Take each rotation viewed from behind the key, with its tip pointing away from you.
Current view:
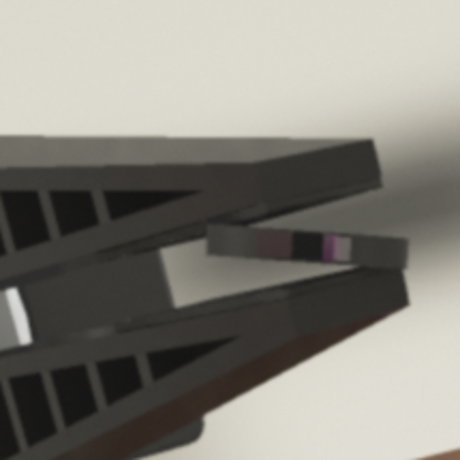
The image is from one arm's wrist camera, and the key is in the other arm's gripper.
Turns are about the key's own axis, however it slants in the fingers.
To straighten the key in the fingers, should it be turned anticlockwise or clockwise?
Clockwise
